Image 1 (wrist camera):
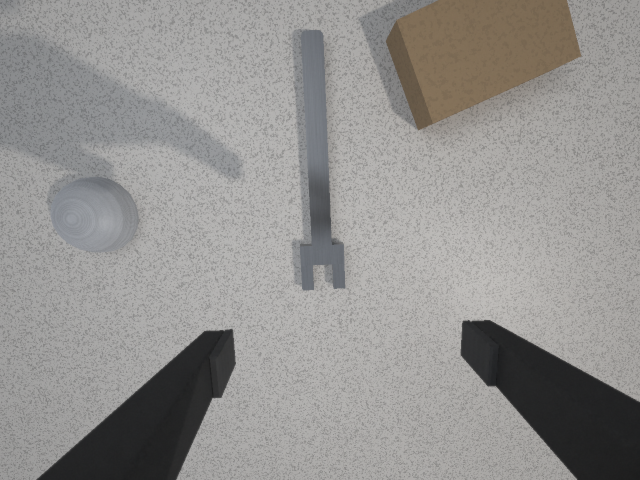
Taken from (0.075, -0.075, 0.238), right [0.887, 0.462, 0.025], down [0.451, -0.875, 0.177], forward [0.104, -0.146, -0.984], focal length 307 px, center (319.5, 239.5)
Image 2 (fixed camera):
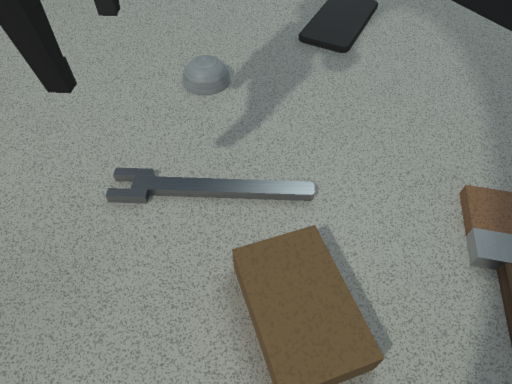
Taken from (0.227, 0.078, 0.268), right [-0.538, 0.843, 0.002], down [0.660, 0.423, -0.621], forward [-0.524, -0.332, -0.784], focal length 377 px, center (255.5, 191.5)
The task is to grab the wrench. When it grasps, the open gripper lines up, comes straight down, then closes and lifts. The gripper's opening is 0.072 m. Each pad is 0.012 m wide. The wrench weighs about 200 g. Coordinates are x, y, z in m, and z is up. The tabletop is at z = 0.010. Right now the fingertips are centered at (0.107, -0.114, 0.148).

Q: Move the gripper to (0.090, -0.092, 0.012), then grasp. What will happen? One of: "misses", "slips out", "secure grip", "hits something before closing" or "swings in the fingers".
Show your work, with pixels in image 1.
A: Open fingertips: (271, 217) and (368, 214)
Their height above the table: 0.002 m
Way in: clear.
The fingers overlap it by 0.007 m from their tips.
Width at the pads: 0.014 m
Once gripped, the pads press on it head-on.
Weight: about 200 g
Center of mass: (318, 181), 0.025 m horizontally from the middle of where it's gripped
The pads can hold that.
Answer: secure grip

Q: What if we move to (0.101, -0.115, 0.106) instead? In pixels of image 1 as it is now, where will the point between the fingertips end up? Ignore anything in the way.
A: (324, 291)

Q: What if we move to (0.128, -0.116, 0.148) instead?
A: (399, 375)

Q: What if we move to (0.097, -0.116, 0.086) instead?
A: (314, 277)

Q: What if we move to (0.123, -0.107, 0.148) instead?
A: (401, 346)
